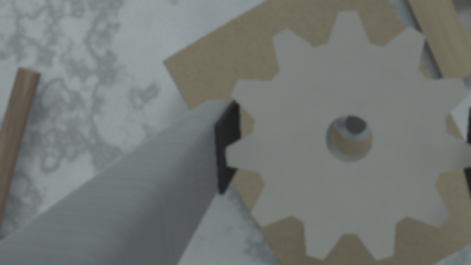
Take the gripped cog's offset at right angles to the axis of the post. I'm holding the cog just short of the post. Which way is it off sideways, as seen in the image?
Left.
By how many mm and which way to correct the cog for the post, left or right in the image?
1.2 mm right
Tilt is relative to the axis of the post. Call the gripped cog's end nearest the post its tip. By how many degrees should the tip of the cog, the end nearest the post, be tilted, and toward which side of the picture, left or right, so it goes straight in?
7° to the left
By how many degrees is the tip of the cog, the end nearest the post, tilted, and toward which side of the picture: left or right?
7° to the right
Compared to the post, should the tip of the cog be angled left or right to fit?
Left.
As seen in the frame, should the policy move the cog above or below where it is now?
Above
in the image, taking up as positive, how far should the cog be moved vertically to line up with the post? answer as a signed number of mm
+1.9 mm
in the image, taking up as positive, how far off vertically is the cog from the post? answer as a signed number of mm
-1.9 mm
